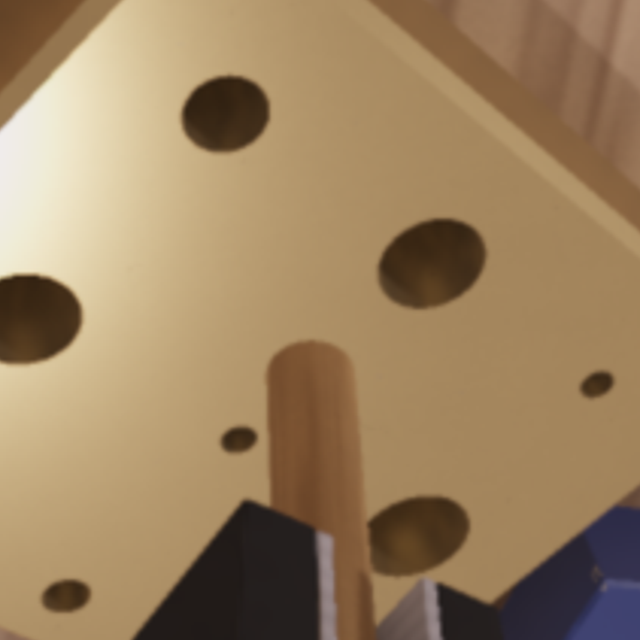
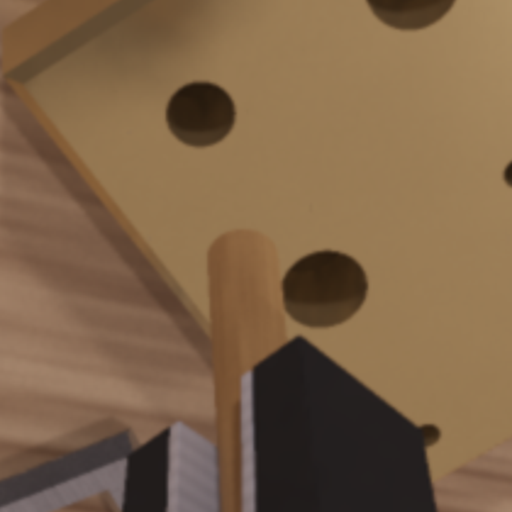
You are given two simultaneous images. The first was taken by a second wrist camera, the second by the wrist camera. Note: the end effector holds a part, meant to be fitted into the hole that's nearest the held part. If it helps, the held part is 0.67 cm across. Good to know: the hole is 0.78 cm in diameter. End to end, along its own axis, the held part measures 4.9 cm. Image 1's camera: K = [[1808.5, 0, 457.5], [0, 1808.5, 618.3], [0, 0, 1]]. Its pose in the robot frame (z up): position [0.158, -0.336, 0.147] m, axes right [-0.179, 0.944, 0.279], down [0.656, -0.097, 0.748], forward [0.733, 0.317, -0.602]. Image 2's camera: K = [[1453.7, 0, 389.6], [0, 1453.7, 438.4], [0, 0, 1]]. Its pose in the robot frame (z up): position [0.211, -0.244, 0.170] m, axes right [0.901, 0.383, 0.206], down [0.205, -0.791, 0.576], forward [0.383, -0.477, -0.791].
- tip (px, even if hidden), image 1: (310, 368)
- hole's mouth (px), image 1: (225, 114)
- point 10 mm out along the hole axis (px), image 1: (250, 185)
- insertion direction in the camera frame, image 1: [-0.28, -0.75, 0.60]
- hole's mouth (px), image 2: (200, 114)
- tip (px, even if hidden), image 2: (242, 252)
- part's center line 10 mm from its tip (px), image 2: (248, 322)
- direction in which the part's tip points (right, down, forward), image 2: [-0.12, -0.72, 0.69]
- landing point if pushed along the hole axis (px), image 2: (206, 116)
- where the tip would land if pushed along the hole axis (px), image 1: (224, 121)
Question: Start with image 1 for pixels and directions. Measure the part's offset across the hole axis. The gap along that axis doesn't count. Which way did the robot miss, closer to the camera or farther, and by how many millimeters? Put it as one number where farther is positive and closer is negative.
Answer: +0.6 mm
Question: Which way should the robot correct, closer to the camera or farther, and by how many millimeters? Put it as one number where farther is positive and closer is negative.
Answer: -0.6 mm
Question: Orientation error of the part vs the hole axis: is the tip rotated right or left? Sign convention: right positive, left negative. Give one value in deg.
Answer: +10
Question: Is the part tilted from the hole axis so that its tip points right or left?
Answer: right
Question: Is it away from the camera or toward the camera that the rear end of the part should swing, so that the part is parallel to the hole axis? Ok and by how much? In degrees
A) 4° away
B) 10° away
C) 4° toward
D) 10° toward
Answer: A
